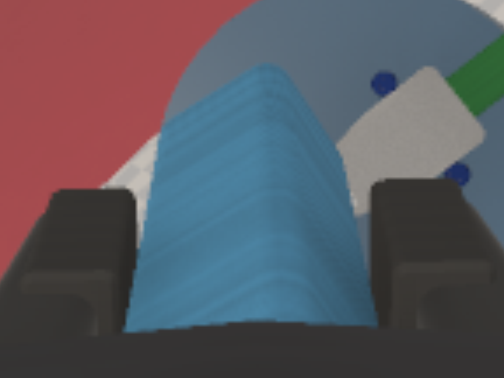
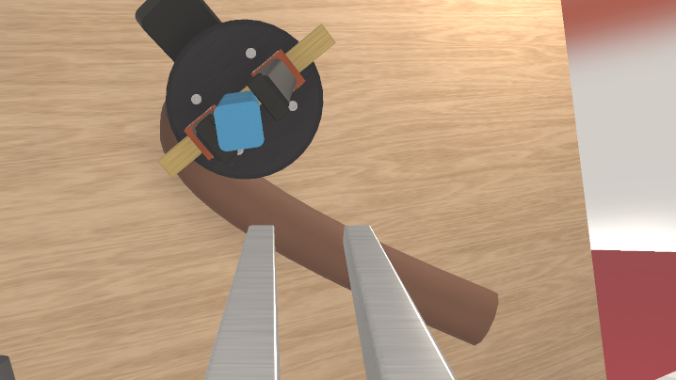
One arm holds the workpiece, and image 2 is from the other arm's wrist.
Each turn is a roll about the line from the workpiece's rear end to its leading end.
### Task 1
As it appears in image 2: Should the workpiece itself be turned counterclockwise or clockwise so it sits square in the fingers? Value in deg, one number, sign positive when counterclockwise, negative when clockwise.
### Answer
31
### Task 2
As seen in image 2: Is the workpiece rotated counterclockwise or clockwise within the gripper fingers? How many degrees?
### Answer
31° clockwise
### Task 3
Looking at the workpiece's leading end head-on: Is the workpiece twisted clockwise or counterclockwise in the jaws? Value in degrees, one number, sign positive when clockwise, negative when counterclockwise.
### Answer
31
